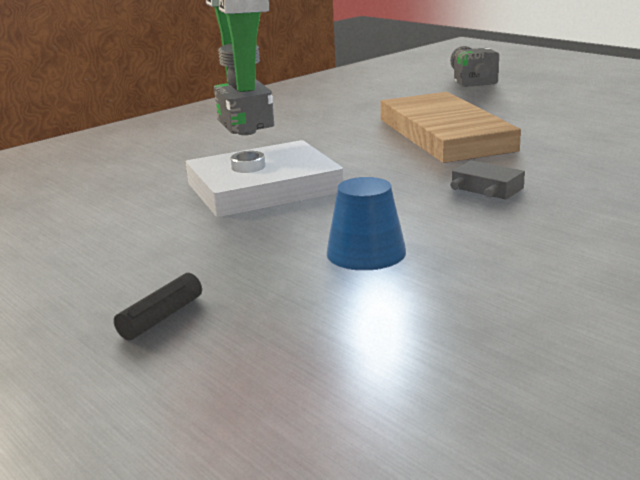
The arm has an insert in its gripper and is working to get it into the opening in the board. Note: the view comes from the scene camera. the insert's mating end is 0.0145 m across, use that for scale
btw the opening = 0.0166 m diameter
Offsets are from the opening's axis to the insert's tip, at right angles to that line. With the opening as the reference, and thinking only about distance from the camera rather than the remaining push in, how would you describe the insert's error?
Further from the camera than the target

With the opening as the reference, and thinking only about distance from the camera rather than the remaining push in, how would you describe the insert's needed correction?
Closer to the camera

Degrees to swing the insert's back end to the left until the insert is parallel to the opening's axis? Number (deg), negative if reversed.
-0.3

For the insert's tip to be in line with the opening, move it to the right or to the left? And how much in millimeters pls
left, 1 mm
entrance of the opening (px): [247, 155]
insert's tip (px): [246, 132]
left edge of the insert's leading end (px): [237, 133]
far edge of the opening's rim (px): [247, 152]
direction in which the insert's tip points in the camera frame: [0.05, 0.89, 0.46]
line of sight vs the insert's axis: 70.5°
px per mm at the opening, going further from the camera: 0.4
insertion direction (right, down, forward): [0.05, 0.91, 0.41]
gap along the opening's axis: 8 mm
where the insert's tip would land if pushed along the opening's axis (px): [247, 143]
